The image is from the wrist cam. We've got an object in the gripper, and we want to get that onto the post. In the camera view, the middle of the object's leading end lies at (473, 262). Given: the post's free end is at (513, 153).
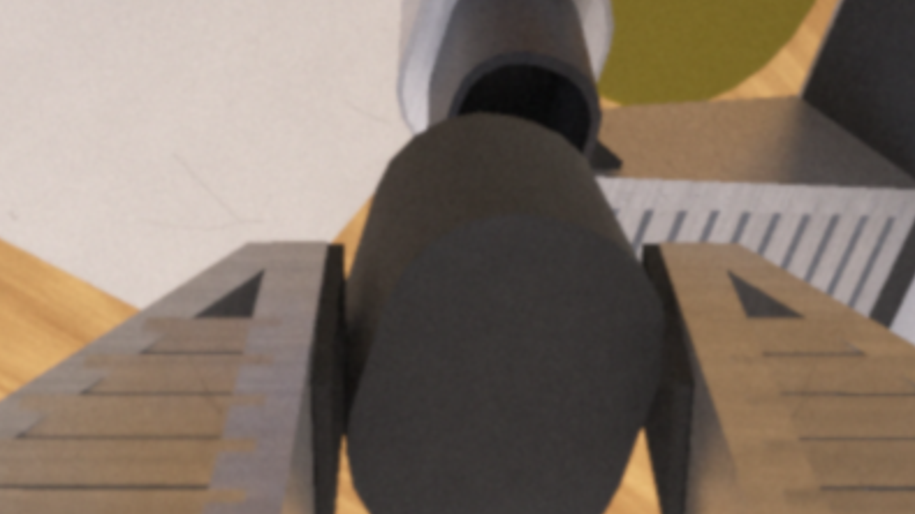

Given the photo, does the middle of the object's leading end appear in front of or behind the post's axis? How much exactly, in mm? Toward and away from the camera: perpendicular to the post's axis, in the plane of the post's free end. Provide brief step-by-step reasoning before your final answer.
Leading end at (473, 262), post at (513, 153)
Gap along the axis ≈ 12.9 mm
Pushed straight on, it lands at (469, 175)
Its miss has a component of 18.9 px away from the viewer
Scale that way ≈ 12.18 px/mm
Offset = 18.9 / 12.18 = 1.6 mm
Answer: Behind, 1.6 mm
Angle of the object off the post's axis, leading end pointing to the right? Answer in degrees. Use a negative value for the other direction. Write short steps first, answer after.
Leading end at (473, 262)
10 mm back along its center line: (488, 323)
If it were straight, that would be at (477, 346)
The difference has a component of 12.8 px to the right
At about 16.61 px/mm, that's 12.8 / 16.61 = 0.8 mm
Its tail end leans asin(0.8 / 10) = 5° that way, so its leading end points to the left
Answer: -5
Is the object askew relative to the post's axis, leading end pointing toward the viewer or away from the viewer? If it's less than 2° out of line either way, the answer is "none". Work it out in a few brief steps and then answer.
If it were straight, the object would be seen about 30° from end-on
It's seen about 22° from end-on
Its tail end leans 30 - 22 = 8° toward the viewer, so its leading end points away from the viewer
Answer: Away
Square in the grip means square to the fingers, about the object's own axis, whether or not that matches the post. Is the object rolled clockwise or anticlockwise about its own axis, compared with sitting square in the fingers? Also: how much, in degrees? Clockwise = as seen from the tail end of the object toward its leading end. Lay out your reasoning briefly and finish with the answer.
Across its leading end, its midline runs from (360, 232) to (584, 292)
Square in the fingers, that would run from (355, 265) to (590, 260)
So it's rolled about 17° clockwise
Answer: Clockwise, 17°
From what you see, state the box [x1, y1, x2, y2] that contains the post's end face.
[427, 51, 601, 249]
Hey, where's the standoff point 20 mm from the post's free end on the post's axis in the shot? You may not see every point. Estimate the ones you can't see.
(527, 294)
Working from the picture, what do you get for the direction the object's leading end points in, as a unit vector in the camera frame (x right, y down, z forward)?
[-0.07, -0.24, 0.97]
